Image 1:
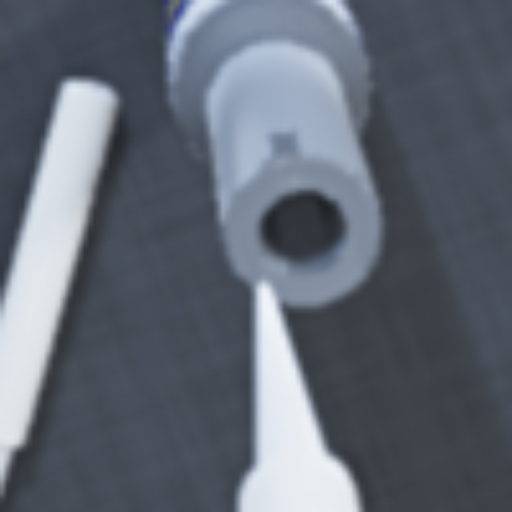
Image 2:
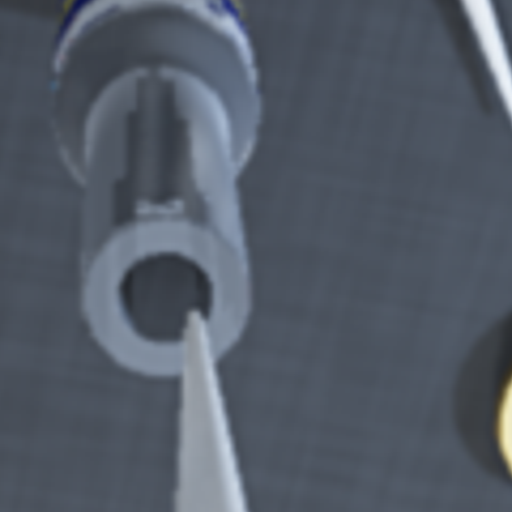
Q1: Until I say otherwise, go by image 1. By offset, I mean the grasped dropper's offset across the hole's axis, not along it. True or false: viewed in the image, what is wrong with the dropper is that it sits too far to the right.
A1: False

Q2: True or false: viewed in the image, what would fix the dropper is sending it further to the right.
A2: True
